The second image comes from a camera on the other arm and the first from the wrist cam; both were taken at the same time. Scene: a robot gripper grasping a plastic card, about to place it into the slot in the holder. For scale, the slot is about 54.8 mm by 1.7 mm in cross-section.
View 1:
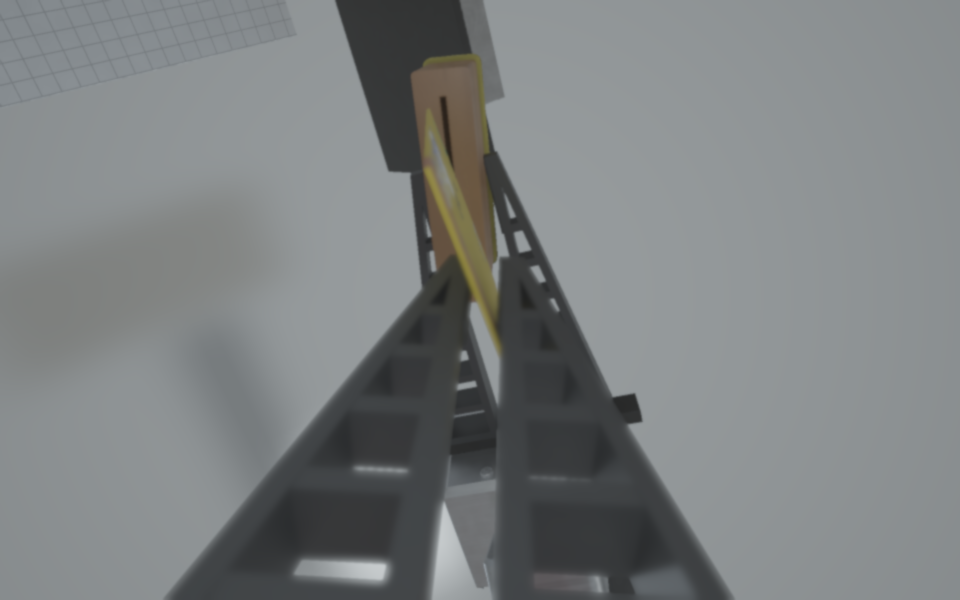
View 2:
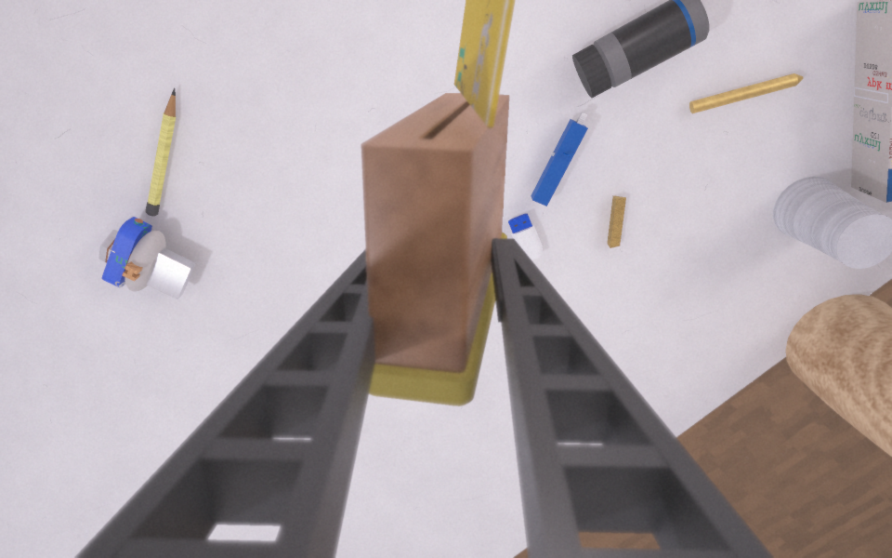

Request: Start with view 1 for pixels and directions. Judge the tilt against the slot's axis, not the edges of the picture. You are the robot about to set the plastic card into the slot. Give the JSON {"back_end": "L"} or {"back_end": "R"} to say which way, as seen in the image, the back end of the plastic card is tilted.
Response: {"back_end": "R"}
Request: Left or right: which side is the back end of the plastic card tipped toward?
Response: Right
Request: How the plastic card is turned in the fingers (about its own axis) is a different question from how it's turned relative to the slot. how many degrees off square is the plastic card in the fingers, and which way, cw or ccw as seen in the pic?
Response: 22° ccw
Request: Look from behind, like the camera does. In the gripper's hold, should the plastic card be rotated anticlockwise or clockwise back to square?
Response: It should be rotated clockwise by 22 degrees.
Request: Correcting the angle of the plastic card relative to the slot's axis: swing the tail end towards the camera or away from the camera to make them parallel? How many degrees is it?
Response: Away, 4°
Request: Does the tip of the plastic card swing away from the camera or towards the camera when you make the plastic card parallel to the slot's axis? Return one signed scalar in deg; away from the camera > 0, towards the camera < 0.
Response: -4
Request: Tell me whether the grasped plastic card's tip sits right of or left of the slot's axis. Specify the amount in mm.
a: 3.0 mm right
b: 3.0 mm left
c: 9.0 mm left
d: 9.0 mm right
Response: a
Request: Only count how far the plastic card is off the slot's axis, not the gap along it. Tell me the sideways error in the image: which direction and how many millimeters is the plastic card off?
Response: Right, 3.0 mm
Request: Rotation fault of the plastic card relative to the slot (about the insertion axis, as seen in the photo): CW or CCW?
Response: CCW
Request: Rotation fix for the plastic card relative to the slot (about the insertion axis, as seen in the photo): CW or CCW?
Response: CW
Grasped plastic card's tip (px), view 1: (462, 200)
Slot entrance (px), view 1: (453, 195)
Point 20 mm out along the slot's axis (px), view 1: (446, 215)
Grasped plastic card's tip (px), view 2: (468, 102)
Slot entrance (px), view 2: (455, 113)
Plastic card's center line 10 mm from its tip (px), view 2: (477, 44)
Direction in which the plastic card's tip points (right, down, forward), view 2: [-0.14, 0.91, 0.40]
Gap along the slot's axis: 2.3 mm
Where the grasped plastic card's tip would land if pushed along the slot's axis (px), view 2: (468, 114)
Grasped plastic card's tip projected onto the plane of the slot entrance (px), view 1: (463, 198)
